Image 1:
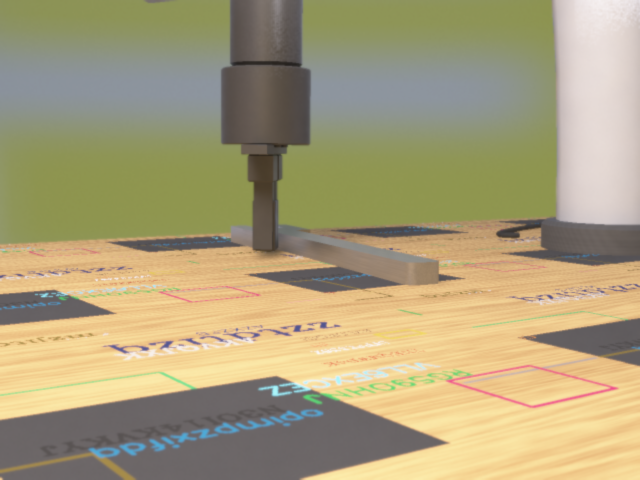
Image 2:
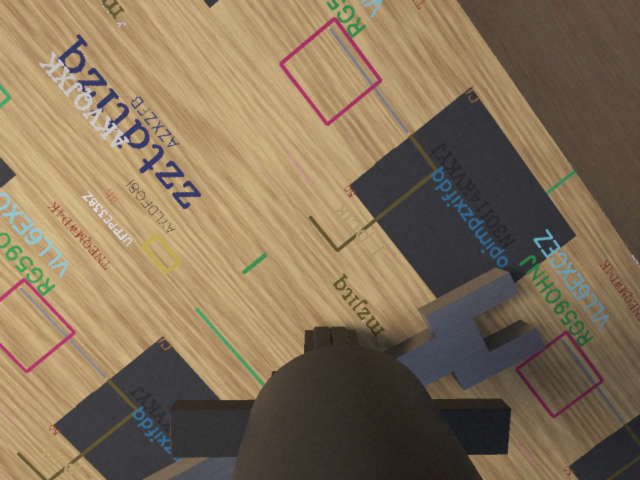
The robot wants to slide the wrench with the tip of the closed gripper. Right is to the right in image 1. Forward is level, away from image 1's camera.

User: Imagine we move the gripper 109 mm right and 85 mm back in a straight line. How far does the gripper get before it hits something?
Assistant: About 22 mm
